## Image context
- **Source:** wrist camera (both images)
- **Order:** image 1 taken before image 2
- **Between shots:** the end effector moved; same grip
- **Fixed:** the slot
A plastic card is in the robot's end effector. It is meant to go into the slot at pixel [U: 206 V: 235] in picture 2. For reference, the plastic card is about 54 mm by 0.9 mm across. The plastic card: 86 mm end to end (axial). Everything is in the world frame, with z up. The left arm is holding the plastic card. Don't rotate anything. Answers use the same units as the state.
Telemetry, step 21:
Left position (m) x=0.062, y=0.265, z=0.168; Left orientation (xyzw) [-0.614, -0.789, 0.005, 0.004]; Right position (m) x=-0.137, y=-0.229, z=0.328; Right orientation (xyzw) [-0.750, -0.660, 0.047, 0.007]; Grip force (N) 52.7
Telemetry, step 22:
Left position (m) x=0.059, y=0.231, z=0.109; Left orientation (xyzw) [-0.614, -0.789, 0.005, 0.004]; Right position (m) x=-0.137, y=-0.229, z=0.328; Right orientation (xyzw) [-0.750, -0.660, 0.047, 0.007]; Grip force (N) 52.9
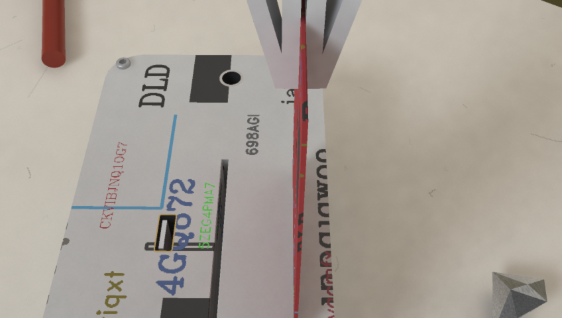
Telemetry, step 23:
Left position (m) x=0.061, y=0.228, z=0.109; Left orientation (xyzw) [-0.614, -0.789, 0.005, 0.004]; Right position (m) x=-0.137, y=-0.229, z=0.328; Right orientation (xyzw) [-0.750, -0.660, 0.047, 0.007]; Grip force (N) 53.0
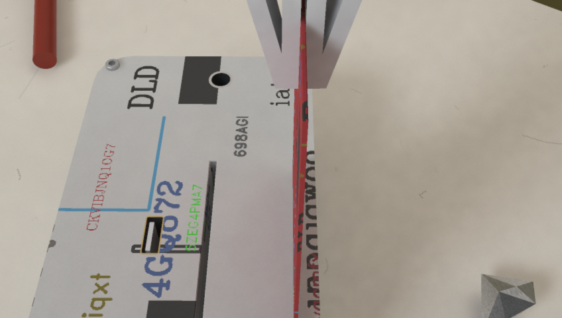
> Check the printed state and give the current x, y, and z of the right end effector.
x=-0.137, y=-0.229, z=0.328

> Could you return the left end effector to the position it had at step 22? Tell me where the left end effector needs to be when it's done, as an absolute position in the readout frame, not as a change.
x=0.059, y=0.231, z=0.109

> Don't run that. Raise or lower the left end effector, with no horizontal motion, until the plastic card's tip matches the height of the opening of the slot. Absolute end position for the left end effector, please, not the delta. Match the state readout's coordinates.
x=0.061, y=0.228, z=0.108
